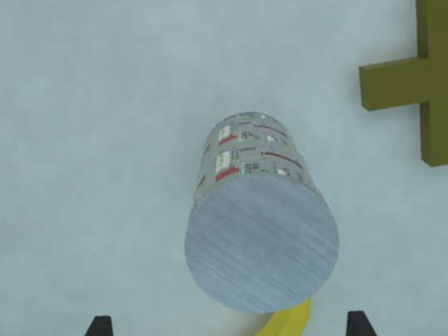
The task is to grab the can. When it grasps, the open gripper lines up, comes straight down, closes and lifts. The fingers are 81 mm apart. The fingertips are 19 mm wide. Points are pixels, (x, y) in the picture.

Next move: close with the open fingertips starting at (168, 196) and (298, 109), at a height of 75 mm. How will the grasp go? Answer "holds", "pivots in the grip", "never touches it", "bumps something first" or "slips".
slips
